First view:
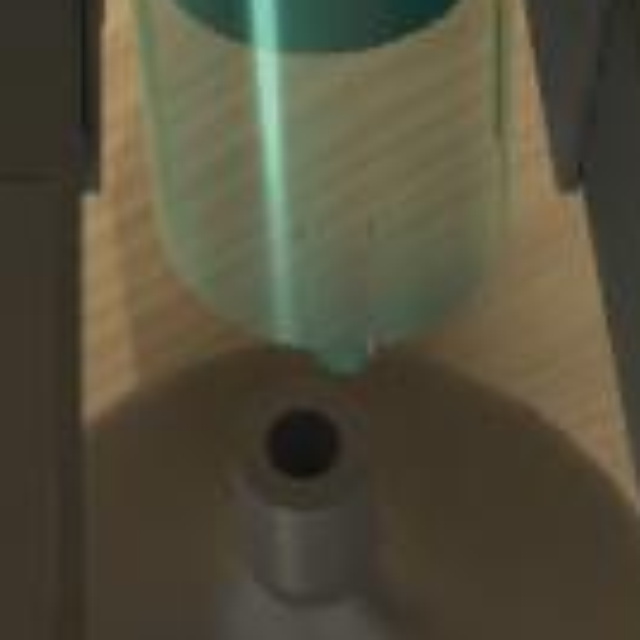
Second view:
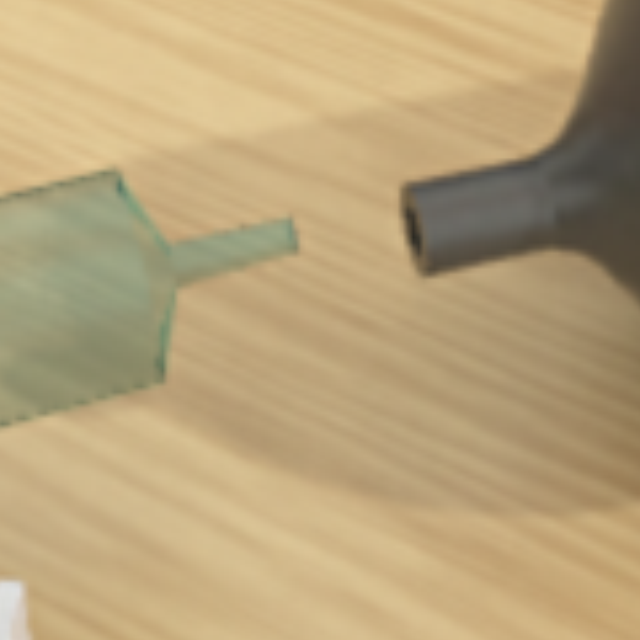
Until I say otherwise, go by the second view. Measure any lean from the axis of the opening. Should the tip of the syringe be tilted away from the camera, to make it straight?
Yes

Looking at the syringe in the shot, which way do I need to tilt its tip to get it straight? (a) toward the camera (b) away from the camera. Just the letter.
b

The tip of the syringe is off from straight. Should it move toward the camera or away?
away

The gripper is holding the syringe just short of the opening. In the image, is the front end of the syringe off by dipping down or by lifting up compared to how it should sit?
up

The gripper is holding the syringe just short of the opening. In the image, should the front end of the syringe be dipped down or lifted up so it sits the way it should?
down

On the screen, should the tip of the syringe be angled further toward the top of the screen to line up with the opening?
No

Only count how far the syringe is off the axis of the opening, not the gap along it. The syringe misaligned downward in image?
No

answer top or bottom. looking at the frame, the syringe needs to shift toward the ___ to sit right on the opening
bottom

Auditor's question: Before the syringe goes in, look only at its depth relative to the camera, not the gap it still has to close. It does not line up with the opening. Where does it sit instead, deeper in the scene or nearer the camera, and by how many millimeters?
Deeper in the scene, 2 mm
